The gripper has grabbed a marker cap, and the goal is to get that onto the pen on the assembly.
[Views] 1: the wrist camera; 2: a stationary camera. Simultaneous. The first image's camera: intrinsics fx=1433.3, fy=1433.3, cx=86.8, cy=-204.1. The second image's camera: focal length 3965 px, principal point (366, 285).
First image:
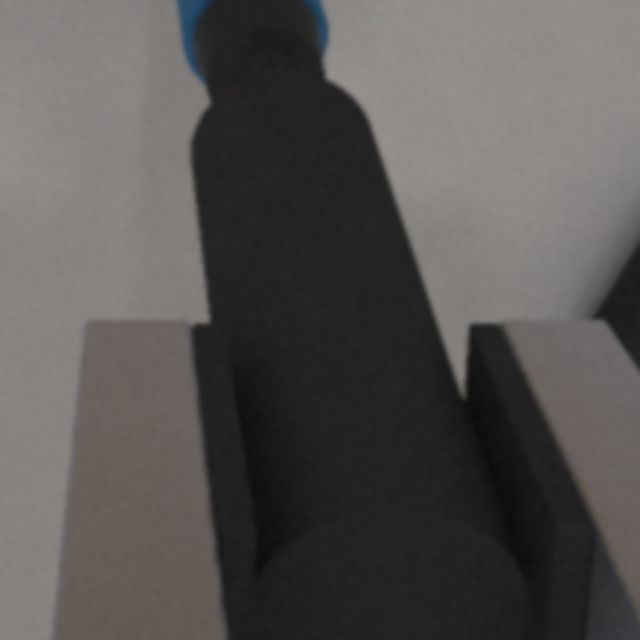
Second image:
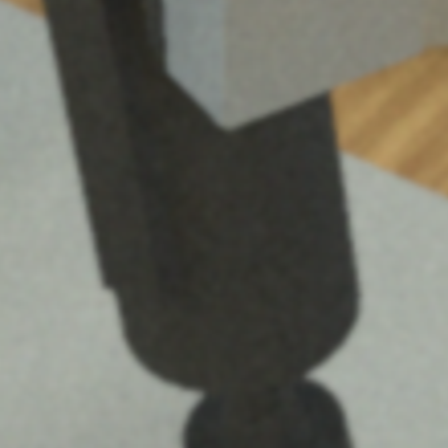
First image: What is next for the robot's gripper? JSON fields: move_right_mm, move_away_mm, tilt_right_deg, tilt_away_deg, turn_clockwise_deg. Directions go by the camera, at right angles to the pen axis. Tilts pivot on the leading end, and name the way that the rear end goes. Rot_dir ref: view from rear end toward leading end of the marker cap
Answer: {"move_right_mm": 0.1, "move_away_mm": -0.2, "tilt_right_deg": 0, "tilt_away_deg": 0, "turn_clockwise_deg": 0}
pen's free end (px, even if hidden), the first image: (272, 109)
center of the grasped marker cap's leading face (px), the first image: (281, 149)
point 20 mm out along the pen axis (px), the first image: (300, 226)
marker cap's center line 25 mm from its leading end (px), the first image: (319, 319)
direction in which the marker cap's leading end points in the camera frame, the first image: [0.00, -0.34, 0.94]
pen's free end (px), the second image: (255, 376)
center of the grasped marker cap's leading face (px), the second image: (241, 311)
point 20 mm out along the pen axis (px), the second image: (223, 186)
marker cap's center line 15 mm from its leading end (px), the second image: (215, 165)
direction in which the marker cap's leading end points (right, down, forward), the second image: [0.11, 0.72, 0.69]
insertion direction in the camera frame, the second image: [0.10, 0.72, 0.69]
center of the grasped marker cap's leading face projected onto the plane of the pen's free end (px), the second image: (252, 378)
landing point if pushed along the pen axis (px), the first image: (272, 111)
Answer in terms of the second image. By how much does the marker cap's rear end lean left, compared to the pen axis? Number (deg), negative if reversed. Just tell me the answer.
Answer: 1
